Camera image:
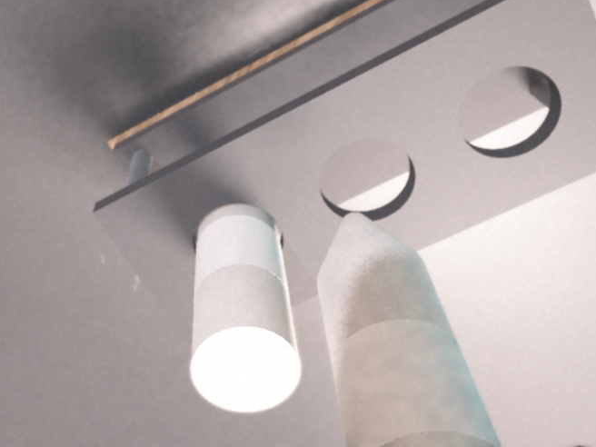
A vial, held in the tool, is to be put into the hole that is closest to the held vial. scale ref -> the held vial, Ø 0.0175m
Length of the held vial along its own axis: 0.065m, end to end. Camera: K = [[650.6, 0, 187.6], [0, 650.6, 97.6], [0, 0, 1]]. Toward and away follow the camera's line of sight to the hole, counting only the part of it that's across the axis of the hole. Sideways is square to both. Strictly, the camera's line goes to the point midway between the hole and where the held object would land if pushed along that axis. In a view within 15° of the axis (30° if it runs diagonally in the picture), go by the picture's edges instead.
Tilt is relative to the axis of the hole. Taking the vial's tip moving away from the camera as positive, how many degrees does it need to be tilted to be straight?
4°
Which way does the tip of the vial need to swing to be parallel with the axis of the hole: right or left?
left
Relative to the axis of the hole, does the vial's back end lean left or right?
left
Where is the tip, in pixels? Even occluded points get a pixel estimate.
(354, 222)
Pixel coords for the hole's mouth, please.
(367, 181)
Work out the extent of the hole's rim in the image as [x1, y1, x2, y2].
[319, 138, 415, 221]
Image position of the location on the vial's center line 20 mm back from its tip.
(377, 301)
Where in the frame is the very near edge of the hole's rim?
(351, 141)
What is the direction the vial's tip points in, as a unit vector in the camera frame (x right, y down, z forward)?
[0.05, -0.44, 0.90]
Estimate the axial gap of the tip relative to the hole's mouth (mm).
15
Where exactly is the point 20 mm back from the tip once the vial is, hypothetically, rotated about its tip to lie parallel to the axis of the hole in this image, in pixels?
(380, 292)
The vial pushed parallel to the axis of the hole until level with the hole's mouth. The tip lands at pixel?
(339, 182)
